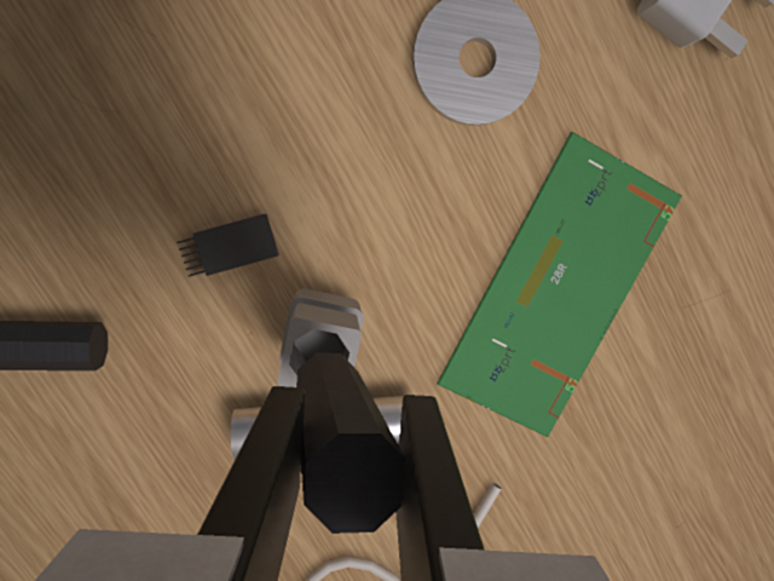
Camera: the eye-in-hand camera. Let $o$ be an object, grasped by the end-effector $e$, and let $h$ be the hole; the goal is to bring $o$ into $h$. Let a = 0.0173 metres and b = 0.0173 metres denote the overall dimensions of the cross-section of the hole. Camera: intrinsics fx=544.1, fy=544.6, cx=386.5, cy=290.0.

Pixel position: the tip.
(327, 383)
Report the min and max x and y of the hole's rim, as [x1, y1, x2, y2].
[289, 329, 349, 387]
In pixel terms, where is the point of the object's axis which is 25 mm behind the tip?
(335, 411)
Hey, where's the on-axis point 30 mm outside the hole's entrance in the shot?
(316, 390)
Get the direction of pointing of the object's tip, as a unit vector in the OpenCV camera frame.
[-0.18, -0.09, 0.98]
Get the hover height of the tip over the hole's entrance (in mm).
18
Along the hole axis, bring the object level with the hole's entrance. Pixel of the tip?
(327, 365)
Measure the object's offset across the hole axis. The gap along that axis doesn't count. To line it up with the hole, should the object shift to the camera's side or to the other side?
the camera's side
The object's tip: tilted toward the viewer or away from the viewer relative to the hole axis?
Away
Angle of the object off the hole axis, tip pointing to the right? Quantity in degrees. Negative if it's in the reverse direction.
-4.8
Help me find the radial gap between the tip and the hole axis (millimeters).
3
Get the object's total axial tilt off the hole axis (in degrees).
5.7
